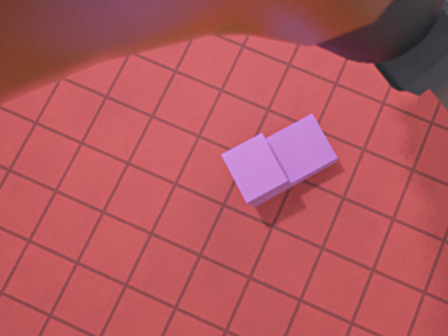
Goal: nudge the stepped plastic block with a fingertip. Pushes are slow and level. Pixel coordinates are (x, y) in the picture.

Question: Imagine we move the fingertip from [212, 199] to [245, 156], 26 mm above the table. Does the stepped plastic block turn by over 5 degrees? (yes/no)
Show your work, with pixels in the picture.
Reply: In the picture, it goes mostly up.
The center of mass is at [275, 163].
The push's line passes left of the center of mass.
Pushing up, left of the center of mass, turns it clockwise.
Answer: yes
